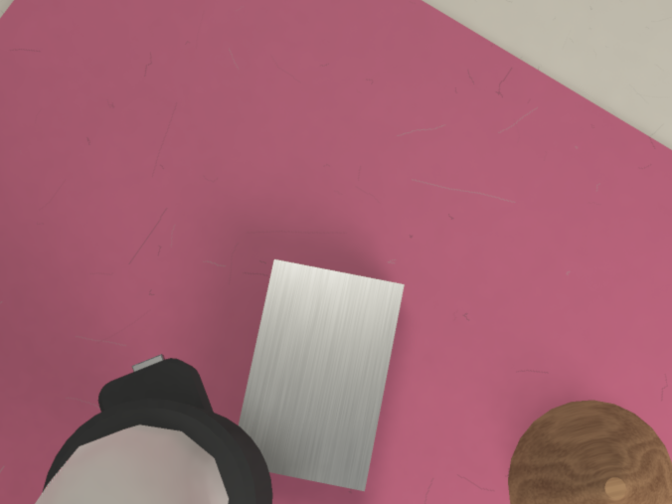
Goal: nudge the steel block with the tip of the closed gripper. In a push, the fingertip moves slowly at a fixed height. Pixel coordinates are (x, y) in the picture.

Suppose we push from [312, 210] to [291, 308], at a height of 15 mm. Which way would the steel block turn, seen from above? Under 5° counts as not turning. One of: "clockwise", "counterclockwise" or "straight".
counterclockwise
